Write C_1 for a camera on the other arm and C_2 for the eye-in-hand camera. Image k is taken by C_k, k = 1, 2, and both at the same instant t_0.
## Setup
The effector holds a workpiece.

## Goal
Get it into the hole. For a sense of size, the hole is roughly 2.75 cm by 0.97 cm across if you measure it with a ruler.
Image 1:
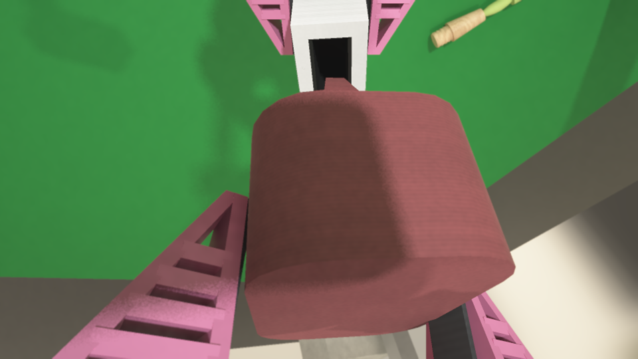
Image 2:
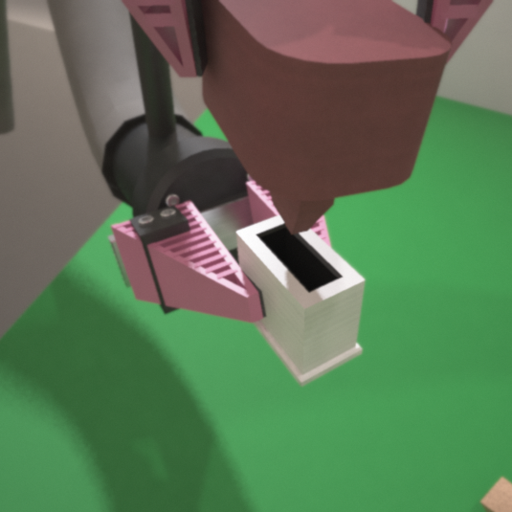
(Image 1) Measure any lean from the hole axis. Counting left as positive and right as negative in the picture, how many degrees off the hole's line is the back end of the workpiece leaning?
-4°
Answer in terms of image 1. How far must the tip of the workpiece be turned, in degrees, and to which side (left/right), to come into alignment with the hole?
4 degrees, right
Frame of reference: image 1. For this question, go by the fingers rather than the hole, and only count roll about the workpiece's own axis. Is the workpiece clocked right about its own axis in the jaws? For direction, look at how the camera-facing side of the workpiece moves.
No
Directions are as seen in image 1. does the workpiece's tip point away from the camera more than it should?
no
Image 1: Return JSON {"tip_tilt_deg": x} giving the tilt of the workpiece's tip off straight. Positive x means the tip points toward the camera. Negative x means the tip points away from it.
{"tip_tilt_deg": 4}
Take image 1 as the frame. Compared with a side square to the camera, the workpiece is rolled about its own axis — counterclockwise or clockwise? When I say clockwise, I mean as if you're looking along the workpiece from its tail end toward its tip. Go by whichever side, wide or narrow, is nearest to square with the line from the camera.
Clockwise
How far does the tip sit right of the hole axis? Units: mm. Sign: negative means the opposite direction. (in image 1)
0
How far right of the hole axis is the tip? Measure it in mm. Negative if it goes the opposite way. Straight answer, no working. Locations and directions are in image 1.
0
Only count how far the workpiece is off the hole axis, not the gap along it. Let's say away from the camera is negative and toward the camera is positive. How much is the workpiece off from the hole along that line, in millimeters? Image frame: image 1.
+4 mm
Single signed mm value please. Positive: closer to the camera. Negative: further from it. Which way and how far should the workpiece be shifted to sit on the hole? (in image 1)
-4
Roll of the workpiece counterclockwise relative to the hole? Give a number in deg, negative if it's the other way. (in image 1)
-9
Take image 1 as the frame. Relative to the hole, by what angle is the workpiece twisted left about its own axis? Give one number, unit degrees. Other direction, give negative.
-9
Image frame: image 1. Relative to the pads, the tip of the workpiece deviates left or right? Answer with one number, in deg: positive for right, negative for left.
-7
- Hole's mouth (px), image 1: (332, 82)
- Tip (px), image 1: (331, 97)
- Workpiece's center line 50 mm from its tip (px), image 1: (354, 280)
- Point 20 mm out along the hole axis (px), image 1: (332, 131)
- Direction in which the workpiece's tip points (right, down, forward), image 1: [-0.07, -0.84, 0.54]
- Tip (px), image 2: (289, 217)
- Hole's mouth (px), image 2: (297, 254)
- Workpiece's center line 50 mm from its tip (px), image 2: (312, 34)
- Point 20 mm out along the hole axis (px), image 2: (297, 198)
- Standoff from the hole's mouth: 11 mm
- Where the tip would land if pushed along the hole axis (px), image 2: (289, 247)
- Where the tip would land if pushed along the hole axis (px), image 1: (331, 72)
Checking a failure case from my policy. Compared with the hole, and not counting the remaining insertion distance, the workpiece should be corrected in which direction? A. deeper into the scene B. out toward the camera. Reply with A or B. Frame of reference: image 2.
B
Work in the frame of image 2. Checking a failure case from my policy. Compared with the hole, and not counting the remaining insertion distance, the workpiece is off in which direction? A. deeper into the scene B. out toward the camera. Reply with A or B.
A
